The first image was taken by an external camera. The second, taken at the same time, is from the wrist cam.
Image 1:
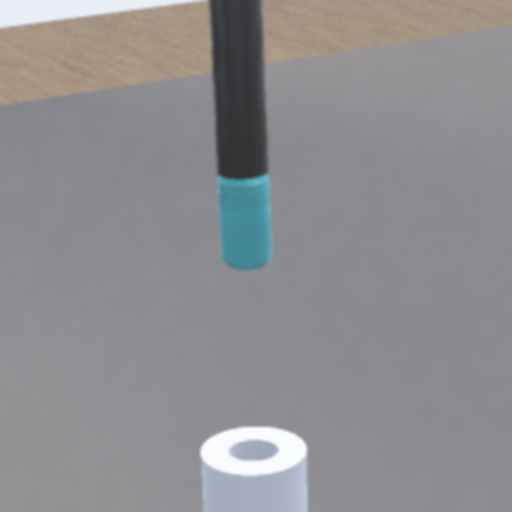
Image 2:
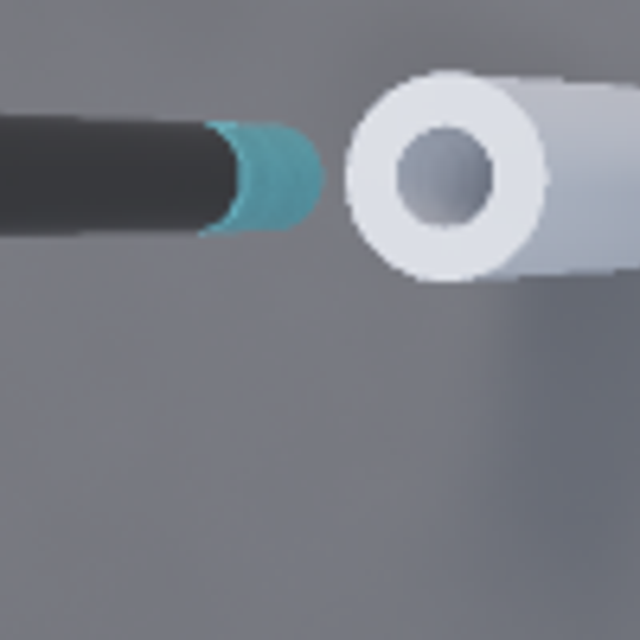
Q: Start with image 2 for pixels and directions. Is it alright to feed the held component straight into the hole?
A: Yes. It's lined up and straight, so push it straight in.
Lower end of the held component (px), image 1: [246, 264]
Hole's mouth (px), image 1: [253, 450]
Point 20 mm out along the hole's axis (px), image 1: [249, 324]
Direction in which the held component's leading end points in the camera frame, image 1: [0.04, 0.93, 0.37]
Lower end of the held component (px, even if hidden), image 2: [279, 178]
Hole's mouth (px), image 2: [444, 177]
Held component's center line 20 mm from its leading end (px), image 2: [142, 176]
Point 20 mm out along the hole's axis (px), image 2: [334, 177]
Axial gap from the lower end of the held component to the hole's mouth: 0.029 m
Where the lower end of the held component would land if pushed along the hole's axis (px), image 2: [444, 178]
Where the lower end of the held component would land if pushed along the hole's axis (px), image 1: [253, 450]
